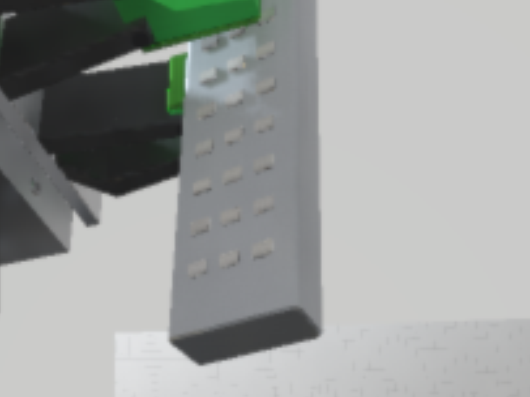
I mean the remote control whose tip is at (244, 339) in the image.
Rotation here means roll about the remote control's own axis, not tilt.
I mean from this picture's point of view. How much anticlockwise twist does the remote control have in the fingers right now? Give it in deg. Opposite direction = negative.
12.4
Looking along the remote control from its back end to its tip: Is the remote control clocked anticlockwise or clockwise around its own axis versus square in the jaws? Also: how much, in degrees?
12.4° clockwise
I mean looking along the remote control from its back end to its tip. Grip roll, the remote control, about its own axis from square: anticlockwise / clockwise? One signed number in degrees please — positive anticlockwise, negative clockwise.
-12.4
